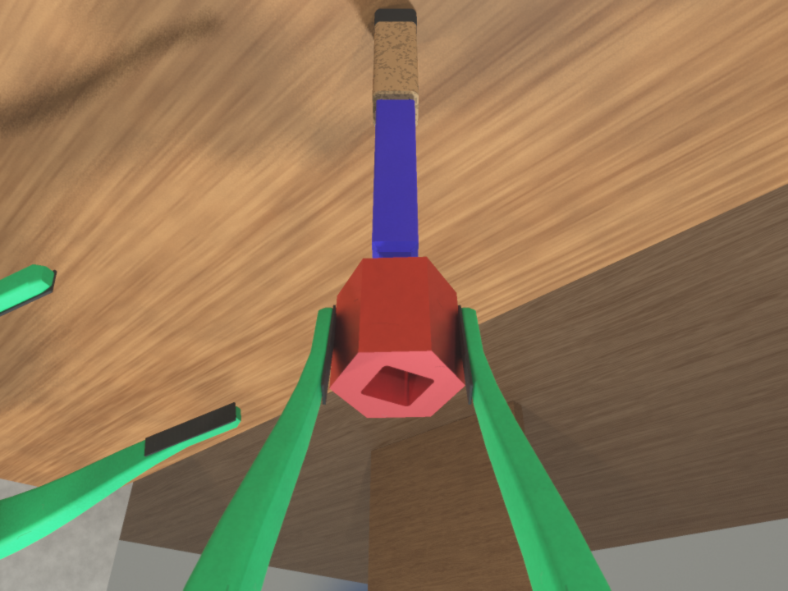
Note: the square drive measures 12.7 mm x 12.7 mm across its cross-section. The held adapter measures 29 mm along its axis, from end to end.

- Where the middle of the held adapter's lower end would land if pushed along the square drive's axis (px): (396, 256)
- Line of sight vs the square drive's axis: 52°
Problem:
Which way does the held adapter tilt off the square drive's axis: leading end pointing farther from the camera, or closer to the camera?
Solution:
Farther
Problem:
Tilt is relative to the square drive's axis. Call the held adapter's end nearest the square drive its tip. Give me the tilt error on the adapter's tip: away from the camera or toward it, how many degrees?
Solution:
Away from the camera, 7°
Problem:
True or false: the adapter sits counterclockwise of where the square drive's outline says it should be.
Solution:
False.
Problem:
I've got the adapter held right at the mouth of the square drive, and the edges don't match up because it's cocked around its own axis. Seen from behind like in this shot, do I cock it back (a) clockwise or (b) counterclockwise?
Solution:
b
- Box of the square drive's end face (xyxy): [375, 249, 414, 273]
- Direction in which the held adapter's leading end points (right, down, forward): [0.00, -0.75, 0.66]
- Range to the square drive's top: 16.8 cm
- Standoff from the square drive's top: 12.2 mm
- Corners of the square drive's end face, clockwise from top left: (375, 249), (414, 249), (413, 273), (376, 273)
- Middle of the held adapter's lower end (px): (396, 293)
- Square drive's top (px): (395, 261)
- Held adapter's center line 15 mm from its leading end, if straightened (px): (396, 343)
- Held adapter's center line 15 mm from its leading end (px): (396, 339)
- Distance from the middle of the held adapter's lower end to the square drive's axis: 2.3 mm
